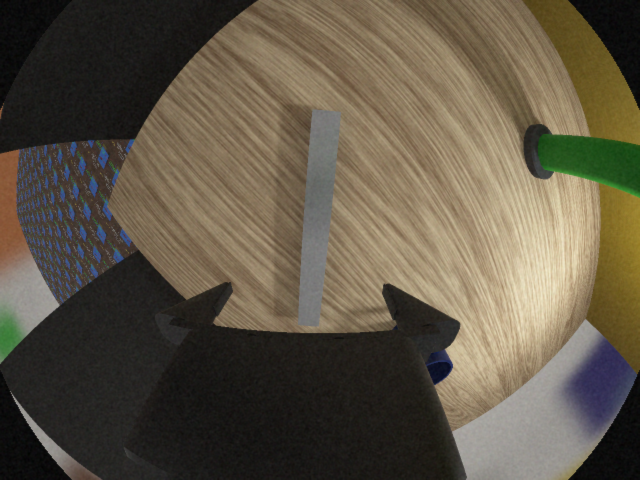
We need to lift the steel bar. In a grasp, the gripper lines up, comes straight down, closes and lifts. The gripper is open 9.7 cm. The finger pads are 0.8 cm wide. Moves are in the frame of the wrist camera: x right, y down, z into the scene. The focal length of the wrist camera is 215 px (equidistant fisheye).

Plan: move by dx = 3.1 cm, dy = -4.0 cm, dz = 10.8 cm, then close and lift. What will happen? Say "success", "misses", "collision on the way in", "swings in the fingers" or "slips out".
success

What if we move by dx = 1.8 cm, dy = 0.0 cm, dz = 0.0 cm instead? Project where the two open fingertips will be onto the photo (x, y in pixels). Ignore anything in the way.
(258, 288) and (408, 287)

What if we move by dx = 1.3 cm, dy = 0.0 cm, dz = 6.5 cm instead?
(272, 272) and (375, 272)
